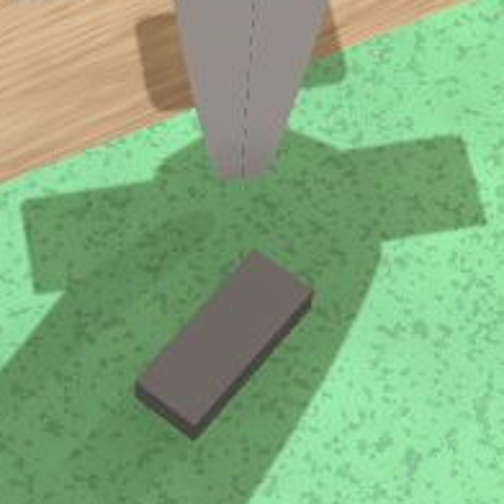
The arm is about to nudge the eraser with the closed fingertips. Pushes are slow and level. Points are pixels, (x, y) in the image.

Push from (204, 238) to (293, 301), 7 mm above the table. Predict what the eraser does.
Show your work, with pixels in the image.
In the image, it goes mostly right.
The center of mass is at (224, 343).
The push's line passes above the center of mass.
Pushing right, above the center of mass, turns it clockwise.
Answer: It slides, and turns clockwise by about 35° (seen from above).
